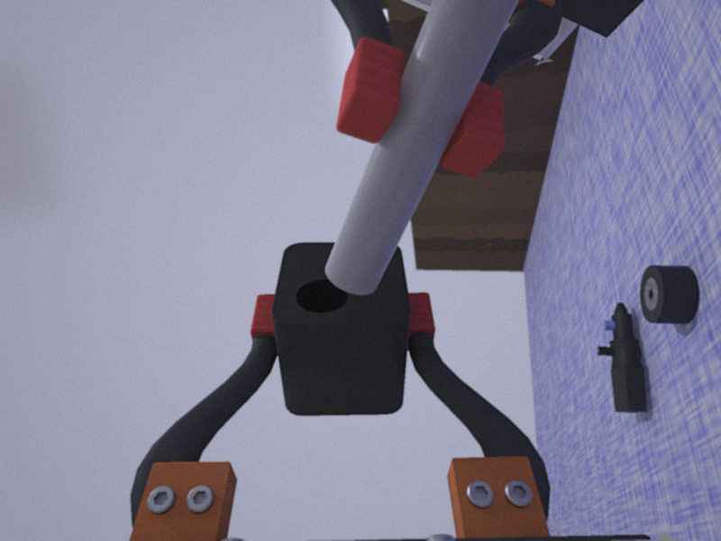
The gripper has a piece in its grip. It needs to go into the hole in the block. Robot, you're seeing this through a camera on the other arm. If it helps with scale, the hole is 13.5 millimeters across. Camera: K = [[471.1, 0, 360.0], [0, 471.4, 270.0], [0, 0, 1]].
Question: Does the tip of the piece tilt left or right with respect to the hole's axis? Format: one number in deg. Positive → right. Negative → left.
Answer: -21
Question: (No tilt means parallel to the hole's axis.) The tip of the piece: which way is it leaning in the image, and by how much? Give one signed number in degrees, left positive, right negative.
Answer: 21°
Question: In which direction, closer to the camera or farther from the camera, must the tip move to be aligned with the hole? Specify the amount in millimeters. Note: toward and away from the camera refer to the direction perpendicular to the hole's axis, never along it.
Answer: Farther, 6.9 mm
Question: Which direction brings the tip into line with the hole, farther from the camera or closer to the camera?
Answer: Farther
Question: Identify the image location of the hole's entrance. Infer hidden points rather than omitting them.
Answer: [322, 295]
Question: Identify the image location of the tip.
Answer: [351, 276]
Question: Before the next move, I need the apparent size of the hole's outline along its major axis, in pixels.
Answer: 53 px
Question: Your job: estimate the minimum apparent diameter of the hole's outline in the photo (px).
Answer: 33 px
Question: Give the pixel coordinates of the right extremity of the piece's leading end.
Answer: [376, 283]
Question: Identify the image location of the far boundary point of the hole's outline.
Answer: [322, 279]
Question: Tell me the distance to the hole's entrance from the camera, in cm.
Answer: 12.1 cm
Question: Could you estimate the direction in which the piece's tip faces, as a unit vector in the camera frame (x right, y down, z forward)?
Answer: [-0.35, 0.77, 0.54]
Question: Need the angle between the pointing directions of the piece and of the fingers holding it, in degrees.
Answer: 60°
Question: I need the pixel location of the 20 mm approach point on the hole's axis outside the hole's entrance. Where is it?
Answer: [318, 227]
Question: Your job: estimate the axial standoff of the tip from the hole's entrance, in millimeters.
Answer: 10.8 mm
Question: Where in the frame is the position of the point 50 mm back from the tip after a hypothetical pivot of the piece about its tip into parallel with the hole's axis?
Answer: [347, 38]
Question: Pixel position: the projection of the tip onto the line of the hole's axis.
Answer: [320, 260]
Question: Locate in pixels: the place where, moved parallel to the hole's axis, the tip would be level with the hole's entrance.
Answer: [351, 311]
